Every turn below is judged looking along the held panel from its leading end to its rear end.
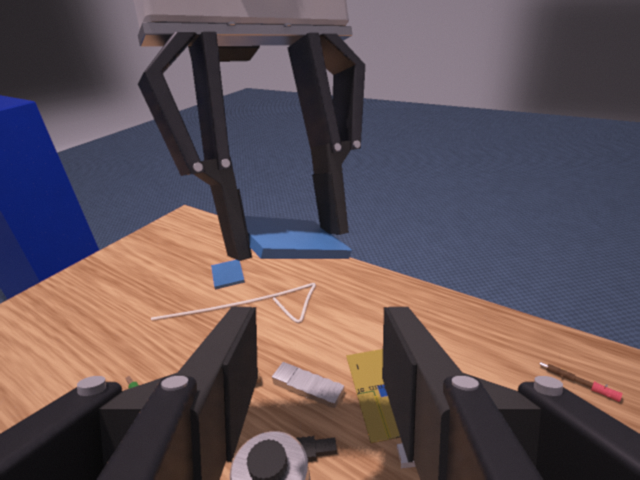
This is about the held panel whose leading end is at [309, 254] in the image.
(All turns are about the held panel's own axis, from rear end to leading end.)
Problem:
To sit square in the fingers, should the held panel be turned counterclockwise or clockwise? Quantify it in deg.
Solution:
16° counterclockwise
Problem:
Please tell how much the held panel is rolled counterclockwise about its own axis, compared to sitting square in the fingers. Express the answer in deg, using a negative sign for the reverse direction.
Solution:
-16
